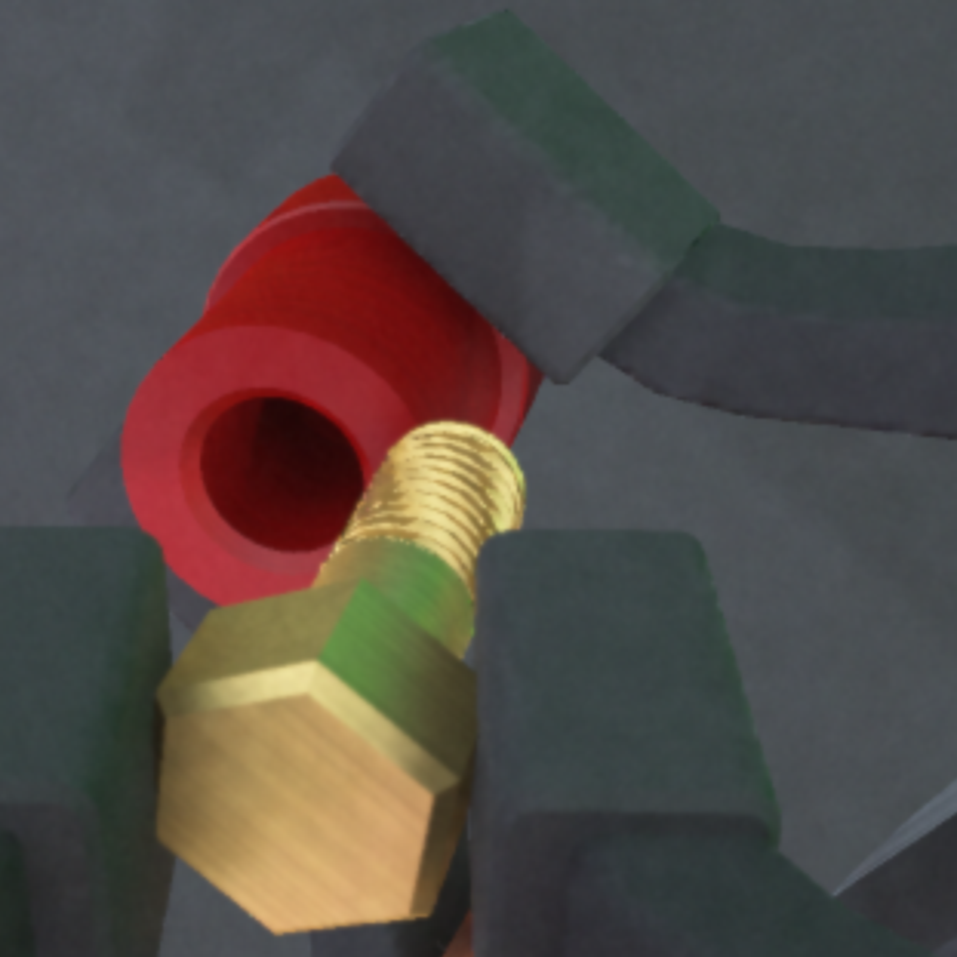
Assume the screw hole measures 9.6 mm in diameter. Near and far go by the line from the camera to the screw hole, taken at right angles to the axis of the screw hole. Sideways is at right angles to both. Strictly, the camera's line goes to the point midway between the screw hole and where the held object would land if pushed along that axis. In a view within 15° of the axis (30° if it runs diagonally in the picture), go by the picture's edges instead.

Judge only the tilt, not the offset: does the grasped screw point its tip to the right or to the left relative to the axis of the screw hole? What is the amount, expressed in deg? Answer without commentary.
1° left
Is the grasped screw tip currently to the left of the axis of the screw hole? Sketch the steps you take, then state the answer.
Tip at (455, 486), screw hole at (276, 483)
Gap along the axis ≈ 0.2 mm
Pushed straight in, it lands at (456, 484)
Its miss has a component of 152.6 px to the right
Scale that way ≈ 18.52 px/mm
Offset = 152.6 / 18.52 = 8.2 mm
So: no
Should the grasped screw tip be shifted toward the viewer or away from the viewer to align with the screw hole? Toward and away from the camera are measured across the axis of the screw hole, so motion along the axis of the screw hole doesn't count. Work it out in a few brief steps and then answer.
Tip at (455, 486), screw hole at (276, 483)
Gap along the axis ≈ 0.2 mm
Pushed straight in, it lands at (456, 484)
Its miss has a component of 96.1 px toward the viewer
Scale that way ≈ 15.93 px/mm
Offset = 96.1 / 15.93 = 6.0 mm
So: away
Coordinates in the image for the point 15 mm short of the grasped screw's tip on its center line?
(380, 634)
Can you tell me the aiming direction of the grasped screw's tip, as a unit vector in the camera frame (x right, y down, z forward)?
[0.29, -0.52, 0.80]
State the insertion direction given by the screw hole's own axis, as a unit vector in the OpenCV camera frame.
[0.30, -0.50, 0.81]
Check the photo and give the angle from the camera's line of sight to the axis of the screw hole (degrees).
33
